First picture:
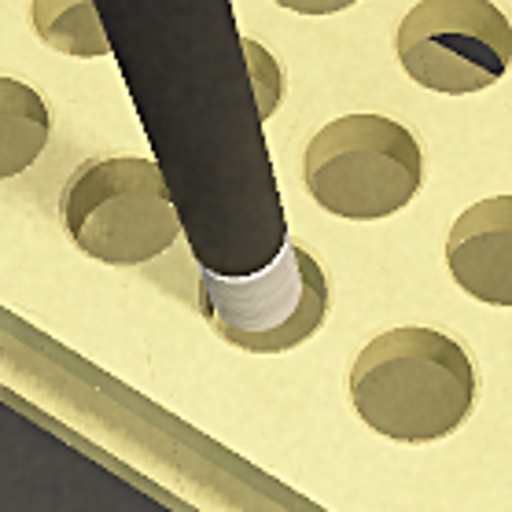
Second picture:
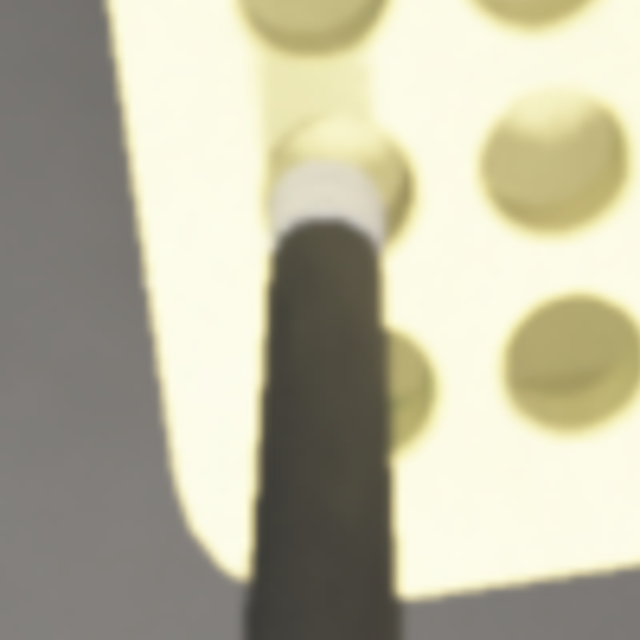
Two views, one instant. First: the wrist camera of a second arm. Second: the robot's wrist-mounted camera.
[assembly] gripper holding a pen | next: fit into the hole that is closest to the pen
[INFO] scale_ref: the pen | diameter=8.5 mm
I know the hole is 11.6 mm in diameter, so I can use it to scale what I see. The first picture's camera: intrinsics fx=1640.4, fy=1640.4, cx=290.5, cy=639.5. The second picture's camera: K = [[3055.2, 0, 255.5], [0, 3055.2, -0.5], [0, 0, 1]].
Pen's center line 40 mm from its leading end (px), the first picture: (183, 64)

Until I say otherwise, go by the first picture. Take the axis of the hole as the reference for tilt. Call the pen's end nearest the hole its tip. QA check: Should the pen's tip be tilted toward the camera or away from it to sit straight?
The tip should be tilted 4° toward the camera.
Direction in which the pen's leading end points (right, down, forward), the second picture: [0.02, -0.27, 0.96]
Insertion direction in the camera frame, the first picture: [0.03, 0.26, 0.96]
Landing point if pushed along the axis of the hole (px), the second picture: (322, 199)
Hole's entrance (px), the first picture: (266, 291)

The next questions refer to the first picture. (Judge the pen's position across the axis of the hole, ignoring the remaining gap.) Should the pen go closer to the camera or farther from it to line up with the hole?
Farther
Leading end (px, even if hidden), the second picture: (325, 208)
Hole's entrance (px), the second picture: (340, 195)
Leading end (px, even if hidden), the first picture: (257, 292)
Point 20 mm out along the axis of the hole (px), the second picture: (373, 294)
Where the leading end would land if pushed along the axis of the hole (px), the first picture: (258, 303)
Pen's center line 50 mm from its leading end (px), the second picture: (323, 497)
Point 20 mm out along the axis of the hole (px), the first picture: (255, 178)
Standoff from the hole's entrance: 2 mm

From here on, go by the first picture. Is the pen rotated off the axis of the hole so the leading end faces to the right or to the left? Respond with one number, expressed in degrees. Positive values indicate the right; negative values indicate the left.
5

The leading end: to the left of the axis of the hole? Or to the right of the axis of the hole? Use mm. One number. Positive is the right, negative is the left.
-1

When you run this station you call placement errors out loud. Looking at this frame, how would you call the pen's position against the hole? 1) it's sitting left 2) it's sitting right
1
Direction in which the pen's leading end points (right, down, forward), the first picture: [0.11, 0.19, 0.98]
